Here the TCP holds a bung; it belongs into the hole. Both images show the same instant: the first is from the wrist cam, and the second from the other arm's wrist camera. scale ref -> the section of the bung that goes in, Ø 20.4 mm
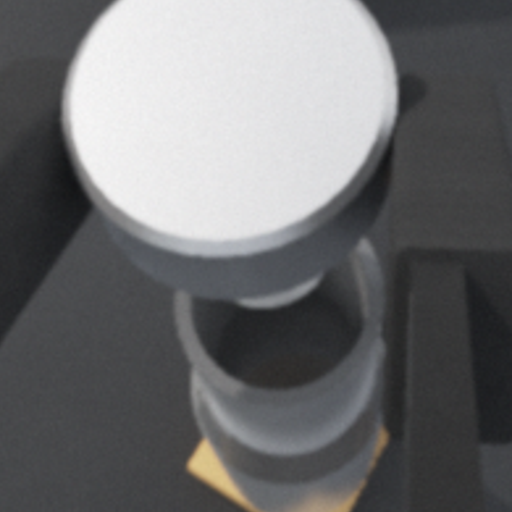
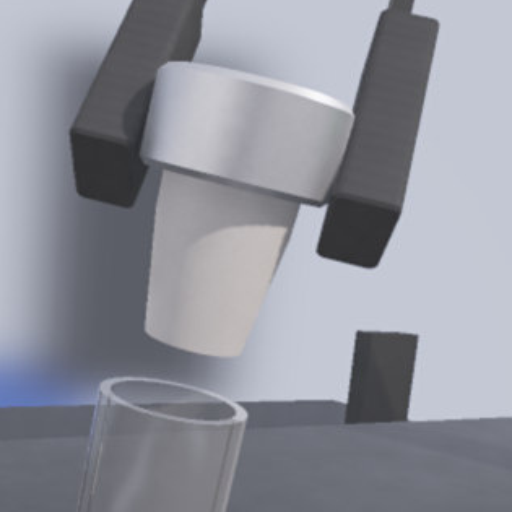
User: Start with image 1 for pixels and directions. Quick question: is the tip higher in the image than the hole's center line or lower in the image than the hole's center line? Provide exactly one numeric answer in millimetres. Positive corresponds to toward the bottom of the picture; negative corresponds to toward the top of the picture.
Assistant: -3.7
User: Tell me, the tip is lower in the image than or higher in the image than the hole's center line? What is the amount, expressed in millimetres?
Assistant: Higher, 3.7 mm
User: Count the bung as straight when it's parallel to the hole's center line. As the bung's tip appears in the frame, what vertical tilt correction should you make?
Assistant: Tip tilted up
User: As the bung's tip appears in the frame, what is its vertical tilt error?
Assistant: Tip tilted down
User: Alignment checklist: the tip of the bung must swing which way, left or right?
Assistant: left
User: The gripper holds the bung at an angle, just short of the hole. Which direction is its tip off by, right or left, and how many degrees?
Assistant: Right, 3 degrees
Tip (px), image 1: (266, 238)
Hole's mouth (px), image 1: (280, 296)
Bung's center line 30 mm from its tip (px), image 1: (238, 126)
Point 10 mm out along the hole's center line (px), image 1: (277, 273)
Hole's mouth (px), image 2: (173, 399)
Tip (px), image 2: (193, 340)
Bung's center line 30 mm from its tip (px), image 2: (243, 143)
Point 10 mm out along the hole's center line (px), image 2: (186, 340)
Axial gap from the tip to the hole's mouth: 10.8 mm
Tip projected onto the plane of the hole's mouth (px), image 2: (179, 406)
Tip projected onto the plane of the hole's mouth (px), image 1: (270, 264)
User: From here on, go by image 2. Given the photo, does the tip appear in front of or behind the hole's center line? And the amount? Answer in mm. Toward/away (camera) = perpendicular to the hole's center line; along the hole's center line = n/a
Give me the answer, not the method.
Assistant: In front, 3.8 mm
